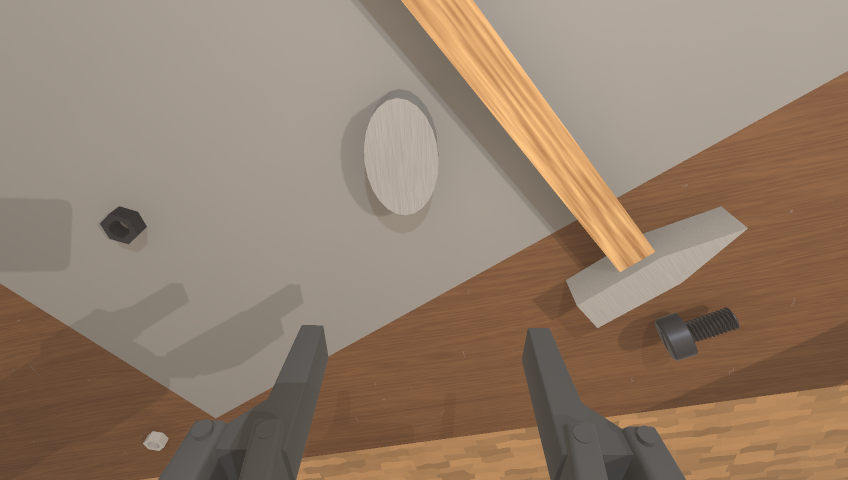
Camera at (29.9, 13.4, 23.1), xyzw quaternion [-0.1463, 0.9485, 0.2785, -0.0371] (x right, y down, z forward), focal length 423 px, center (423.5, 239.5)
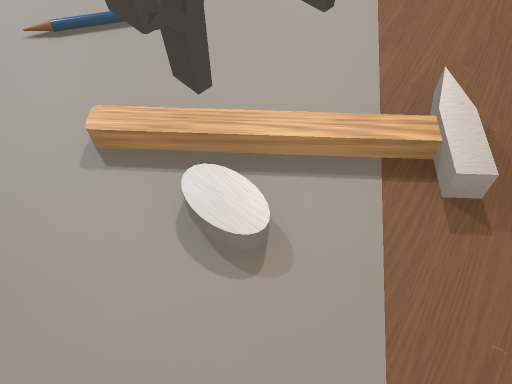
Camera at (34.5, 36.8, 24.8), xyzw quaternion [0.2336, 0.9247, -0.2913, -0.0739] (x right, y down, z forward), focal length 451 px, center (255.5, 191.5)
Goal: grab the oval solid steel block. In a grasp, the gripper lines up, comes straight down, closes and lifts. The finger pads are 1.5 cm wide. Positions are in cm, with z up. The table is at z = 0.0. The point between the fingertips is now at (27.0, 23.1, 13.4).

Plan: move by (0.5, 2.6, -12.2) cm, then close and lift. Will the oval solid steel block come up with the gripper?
No
